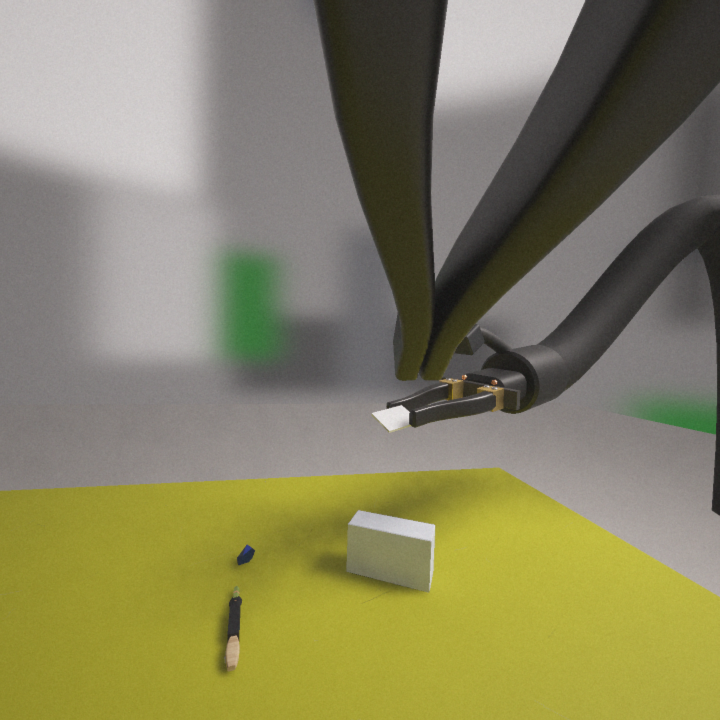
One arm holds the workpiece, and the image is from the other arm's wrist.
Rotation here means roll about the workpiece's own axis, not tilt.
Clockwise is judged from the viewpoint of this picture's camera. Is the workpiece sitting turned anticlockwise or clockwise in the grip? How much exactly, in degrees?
20 degrees clockwise

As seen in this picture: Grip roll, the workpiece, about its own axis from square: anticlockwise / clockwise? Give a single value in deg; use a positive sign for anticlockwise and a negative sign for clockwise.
-20
